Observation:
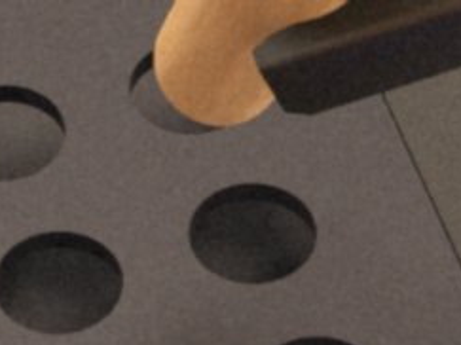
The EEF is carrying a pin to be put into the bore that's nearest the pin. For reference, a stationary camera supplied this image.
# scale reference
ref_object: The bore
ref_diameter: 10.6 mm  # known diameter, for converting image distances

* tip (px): (220, 60)
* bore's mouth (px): (252, 232)
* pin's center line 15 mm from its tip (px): (247, 16)
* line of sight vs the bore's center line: 39°
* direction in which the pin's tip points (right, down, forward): [-0.12, 0.04, 0.99]
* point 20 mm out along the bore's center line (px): (255, 68)
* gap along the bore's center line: 19.6 mm
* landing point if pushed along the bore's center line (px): (219, 221)

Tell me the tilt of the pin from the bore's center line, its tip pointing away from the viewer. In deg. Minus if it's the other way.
30

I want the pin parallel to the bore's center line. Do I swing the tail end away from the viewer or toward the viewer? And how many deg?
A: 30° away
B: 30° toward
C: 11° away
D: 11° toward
A

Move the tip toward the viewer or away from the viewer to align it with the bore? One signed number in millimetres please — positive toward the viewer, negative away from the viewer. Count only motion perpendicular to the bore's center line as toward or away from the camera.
1.2

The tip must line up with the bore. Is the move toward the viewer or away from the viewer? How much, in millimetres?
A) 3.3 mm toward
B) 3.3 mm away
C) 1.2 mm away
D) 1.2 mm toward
D

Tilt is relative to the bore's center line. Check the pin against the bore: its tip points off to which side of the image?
Left

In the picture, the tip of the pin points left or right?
left
